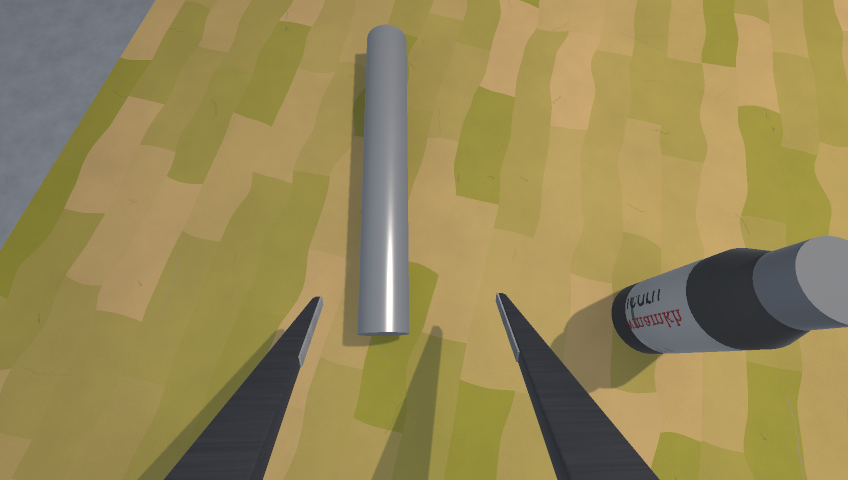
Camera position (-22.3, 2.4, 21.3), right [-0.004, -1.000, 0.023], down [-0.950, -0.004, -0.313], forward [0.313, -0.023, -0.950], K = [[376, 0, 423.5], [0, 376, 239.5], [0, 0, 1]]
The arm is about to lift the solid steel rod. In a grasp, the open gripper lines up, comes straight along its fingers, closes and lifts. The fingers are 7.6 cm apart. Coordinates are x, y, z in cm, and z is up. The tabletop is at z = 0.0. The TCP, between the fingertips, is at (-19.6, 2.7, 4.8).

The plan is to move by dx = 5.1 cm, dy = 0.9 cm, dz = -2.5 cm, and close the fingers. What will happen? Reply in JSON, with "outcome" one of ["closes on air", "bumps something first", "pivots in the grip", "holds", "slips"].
{"outcome": "slips"}

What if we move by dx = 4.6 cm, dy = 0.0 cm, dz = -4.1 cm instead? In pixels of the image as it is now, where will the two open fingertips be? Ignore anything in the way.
(345, 231) and (476, 230)
